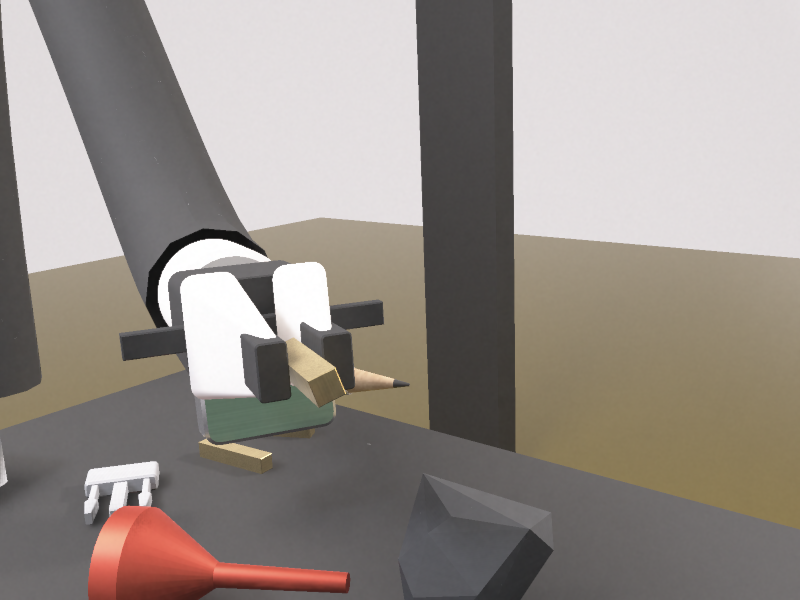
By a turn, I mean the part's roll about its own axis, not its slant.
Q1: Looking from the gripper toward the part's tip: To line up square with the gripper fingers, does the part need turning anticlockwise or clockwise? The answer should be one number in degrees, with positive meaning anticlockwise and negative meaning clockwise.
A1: 18
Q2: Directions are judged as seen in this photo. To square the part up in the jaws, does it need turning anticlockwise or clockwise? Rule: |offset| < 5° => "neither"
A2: Clockwise
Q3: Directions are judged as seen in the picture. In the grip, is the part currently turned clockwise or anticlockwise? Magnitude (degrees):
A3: 18° anticlockwise
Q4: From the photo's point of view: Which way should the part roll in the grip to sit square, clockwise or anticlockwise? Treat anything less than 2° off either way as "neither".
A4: Clockwise
